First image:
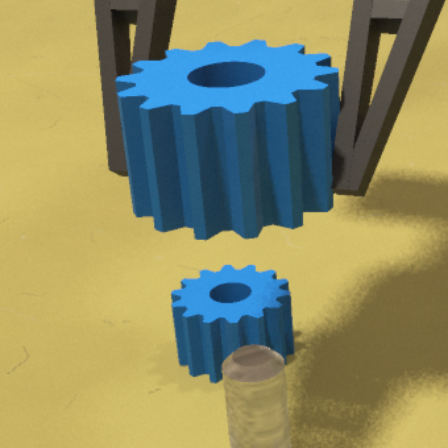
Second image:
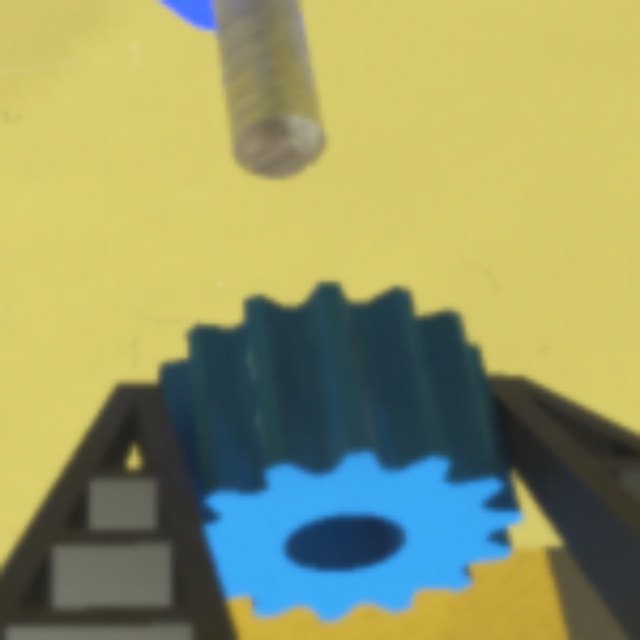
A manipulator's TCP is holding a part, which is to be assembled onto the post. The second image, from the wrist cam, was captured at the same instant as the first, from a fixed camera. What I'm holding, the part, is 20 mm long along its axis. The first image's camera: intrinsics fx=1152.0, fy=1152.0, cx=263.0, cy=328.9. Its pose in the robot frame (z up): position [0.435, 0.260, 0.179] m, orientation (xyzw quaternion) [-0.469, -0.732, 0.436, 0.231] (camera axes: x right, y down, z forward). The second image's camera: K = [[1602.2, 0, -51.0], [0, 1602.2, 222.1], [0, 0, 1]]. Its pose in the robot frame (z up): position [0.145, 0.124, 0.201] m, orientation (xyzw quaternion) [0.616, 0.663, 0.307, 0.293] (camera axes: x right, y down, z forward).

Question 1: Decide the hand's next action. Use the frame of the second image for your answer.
It's lined up and straight, so guide it straight on.
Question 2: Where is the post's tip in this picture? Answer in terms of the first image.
(252, 355)
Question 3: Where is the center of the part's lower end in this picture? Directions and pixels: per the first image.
(236, 192)
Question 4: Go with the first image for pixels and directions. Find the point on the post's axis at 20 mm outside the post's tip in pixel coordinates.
(243, 255)
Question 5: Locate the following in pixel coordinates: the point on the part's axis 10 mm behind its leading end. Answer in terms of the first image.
(231, 134)
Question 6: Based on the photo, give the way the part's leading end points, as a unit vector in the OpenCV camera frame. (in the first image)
[0.07, 0.85, 0.52]
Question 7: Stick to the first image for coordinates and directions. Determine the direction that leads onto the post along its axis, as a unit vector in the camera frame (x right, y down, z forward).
[0.07, 0.86, 0.51]
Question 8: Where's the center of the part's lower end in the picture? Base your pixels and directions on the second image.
(315, 378)
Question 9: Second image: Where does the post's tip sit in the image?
(281, 159)
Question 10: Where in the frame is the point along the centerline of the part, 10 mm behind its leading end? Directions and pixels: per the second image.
(329, 458)
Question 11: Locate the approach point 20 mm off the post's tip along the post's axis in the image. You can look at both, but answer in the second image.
(302, 291)
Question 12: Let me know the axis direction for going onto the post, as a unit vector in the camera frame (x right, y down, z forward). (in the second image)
[0.01, -0.77, 0.64]
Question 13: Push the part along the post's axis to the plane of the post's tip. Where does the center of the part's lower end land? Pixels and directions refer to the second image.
(280, 160)
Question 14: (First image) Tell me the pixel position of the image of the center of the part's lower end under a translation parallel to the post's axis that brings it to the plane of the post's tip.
(251, 356)
